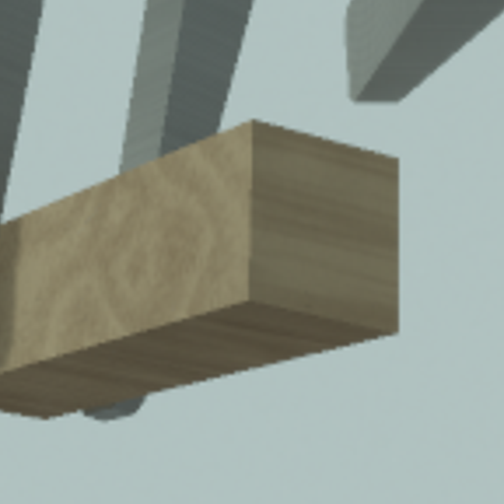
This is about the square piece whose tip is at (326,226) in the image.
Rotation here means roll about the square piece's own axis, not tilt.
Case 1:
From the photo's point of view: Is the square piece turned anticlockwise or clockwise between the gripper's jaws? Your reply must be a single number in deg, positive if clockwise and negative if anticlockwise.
-7.1
